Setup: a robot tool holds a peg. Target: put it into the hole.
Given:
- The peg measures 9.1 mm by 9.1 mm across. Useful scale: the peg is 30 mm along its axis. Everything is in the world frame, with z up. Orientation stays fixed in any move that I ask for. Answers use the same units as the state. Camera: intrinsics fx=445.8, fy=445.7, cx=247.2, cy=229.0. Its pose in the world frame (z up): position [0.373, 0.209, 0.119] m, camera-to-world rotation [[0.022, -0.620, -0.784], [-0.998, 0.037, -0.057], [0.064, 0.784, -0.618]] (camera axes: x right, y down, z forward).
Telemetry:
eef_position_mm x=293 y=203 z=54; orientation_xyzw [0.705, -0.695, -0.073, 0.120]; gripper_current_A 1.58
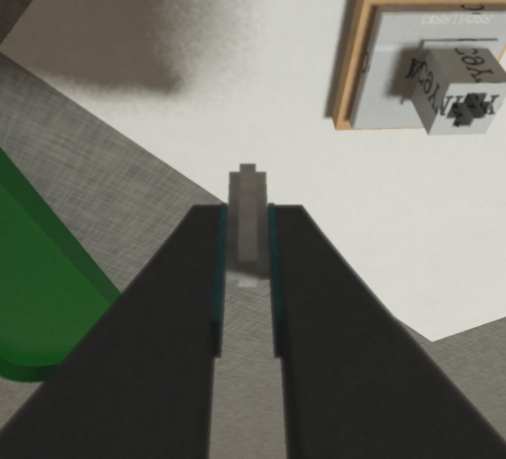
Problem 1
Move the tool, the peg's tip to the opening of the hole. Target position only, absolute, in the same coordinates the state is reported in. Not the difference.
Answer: x=303 y=145 z=42
